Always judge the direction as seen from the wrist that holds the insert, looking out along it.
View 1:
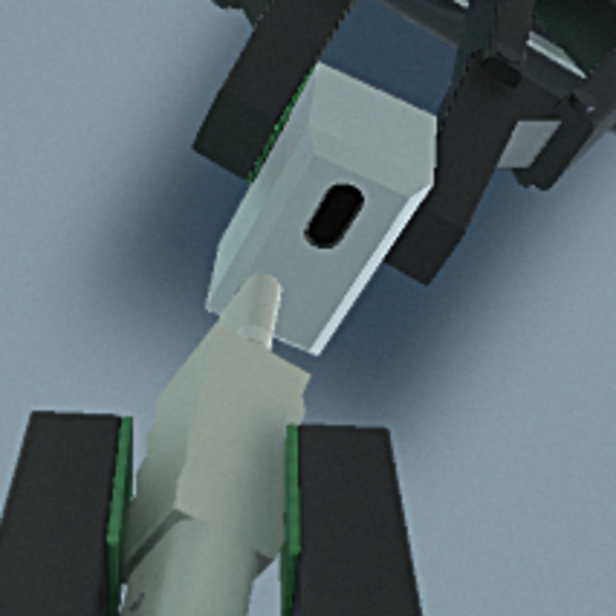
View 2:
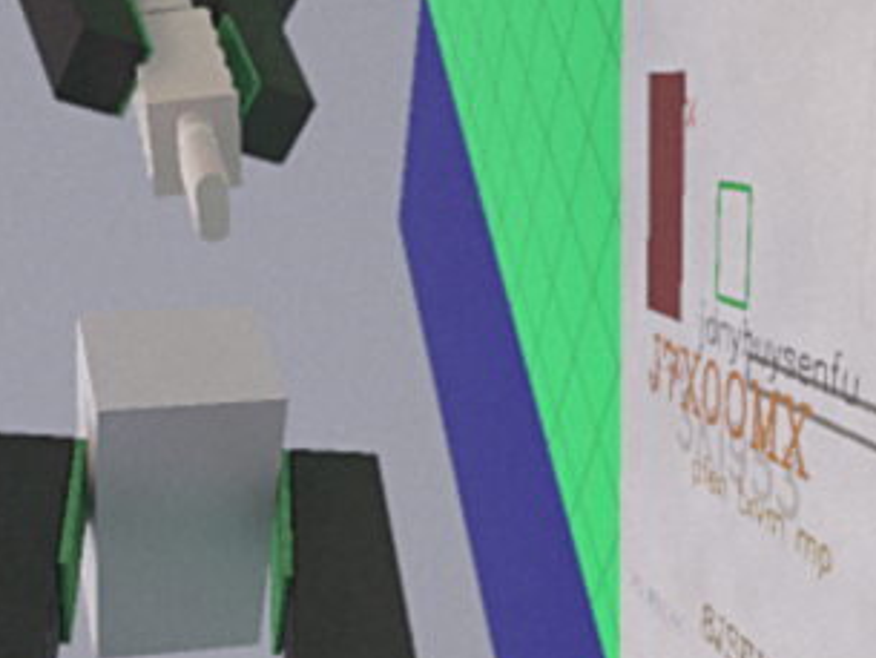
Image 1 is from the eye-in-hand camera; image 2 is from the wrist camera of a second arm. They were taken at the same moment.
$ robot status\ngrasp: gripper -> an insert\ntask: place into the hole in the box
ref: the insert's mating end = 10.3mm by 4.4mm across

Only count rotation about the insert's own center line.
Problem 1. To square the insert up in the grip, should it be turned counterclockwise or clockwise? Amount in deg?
28° counterclockwise

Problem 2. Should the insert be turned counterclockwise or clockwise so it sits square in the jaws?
Counterclockwise

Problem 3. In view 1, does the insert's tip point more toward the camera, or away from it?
Away
